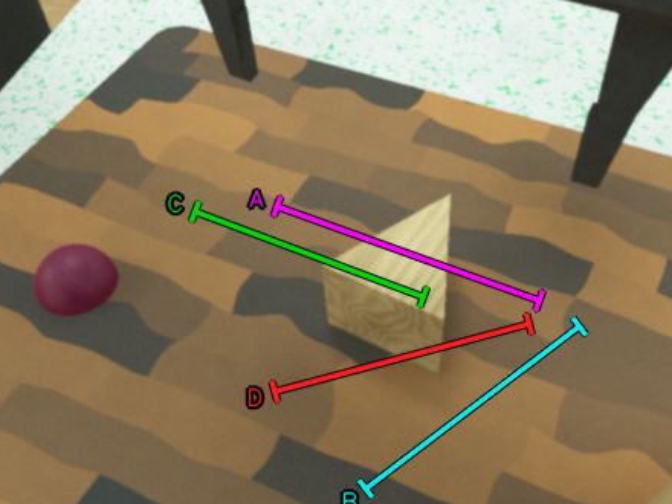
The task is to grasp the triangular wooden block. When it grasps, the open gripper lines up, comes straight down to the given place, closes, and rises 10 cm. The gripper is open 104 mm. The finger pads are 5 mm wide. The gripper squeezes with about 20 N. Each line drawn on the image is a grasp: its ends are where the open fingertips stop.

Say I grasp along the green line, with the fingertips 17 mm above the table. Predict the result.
A finger hits the triangular wooden block on the way in.
